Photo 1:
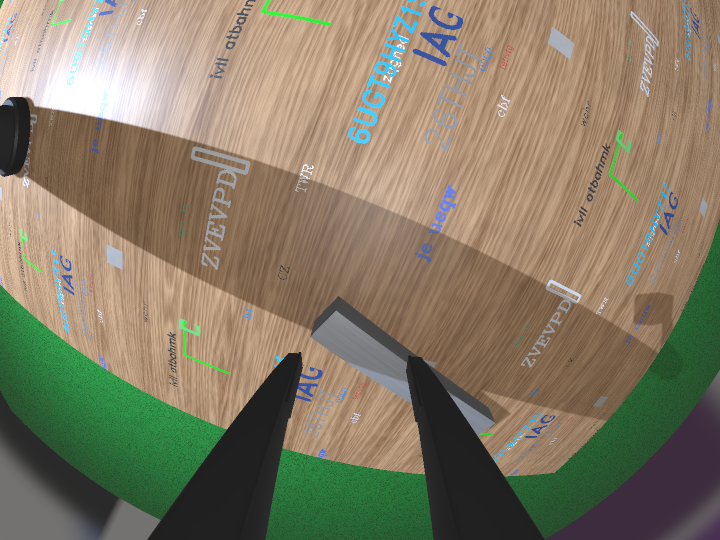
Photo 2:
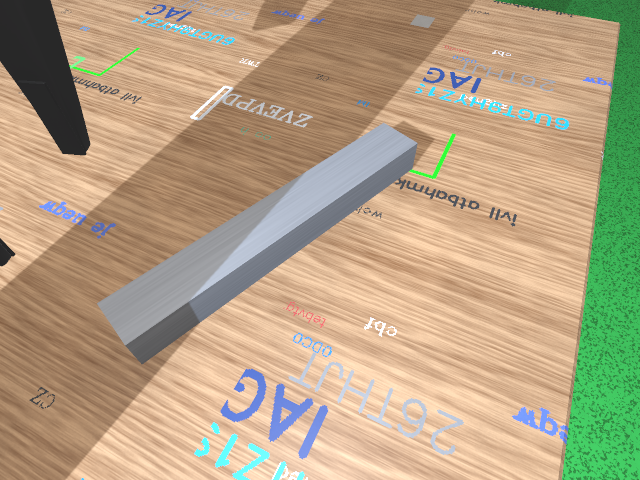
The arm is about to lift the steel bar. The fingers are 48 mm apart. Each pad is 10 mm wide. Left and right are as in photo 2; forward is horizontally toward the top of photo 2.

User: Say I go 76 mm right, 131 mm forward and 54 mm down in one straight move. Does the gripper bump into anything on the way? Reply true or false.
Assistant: false
